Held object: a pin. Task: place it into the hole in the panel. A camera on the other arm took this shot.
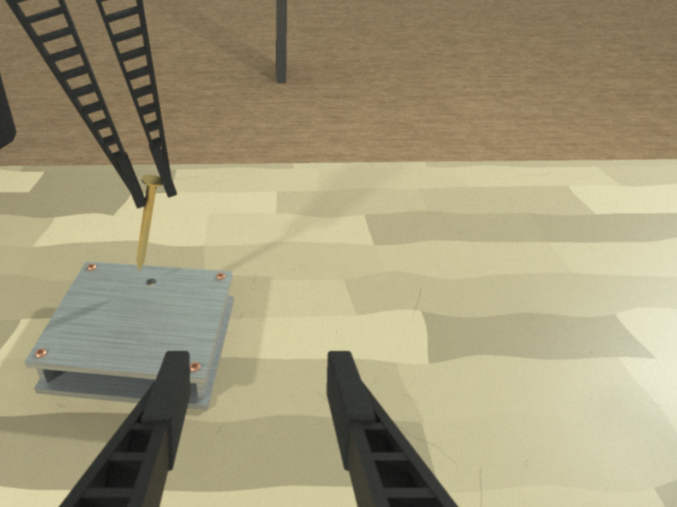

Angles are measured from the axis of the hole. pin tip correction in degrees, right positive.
15
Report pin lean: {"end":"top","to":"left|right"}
{"end":"top","to":"right"}
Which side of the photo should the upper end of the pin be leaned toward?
The left.
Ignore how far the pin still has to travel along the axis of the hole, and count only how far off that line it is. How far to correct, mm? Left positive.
-5.2 mm
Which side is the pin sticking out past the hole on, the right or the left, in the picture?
left
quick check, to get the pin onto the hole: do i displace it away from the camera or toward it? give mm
away from the camera, 3.8 mm
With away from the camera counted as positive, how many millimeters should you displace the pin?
3.8 mm
